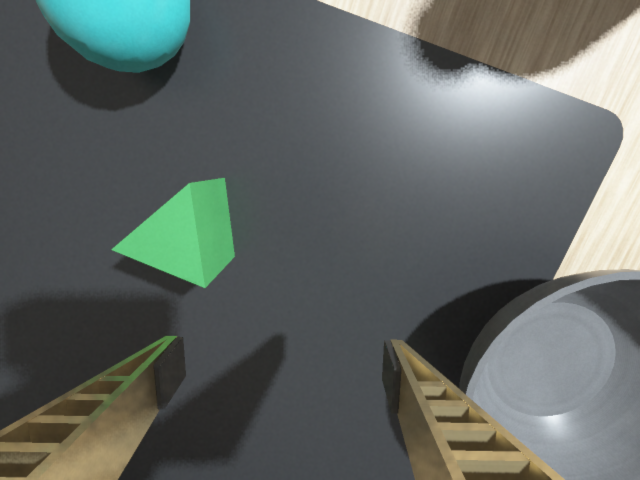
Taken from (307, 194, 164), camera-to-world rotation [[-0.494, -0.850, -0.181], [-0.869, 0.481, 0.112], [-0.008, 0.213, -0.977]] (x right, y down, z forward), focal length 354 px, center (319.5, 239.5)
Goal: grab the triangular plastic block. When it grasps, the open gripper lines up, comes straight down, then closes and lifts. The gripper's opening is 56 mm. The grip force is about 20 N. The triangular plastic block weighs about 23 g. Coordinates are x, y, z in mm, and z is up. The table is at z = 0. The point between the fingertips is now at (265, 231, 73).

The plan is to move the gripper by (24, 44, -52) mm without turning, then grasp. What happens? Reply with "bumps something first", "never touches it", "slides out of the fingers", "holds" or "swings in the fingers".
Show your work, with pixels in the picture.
Open fingertips: (114, 293) and (245, 295)
Their height above the table: 22 mm
Way in: clear.
Between the pads: nothing. They close 5 mm to the side of it.
Answer: never touches it

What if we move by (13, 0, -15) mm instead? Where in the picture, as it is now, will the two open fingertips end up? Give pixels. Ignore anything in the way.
(180, 297) and (355, 300)

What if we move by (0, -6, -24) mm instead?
(224, 311) and (385, 314)
